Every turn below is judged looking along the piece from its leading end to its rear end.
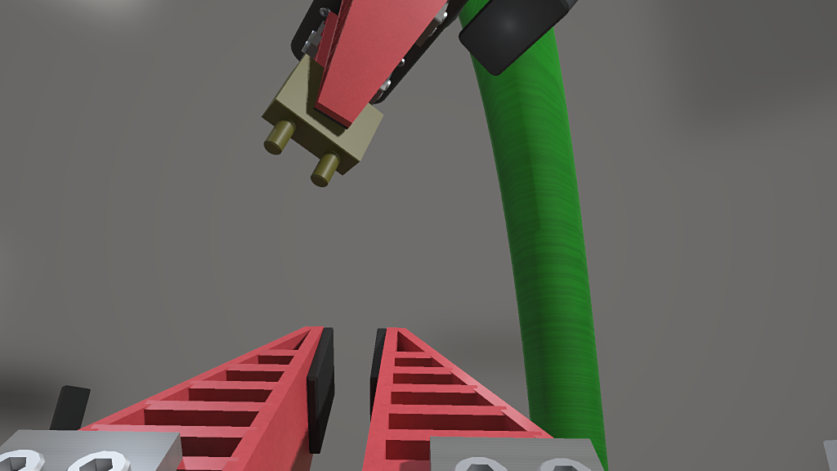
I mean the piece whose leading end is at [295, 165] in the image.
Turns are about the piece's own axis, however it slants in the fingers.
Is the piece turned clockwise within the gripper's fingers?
Yes

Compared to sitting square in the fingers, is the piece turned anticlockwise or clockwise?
Clockwise
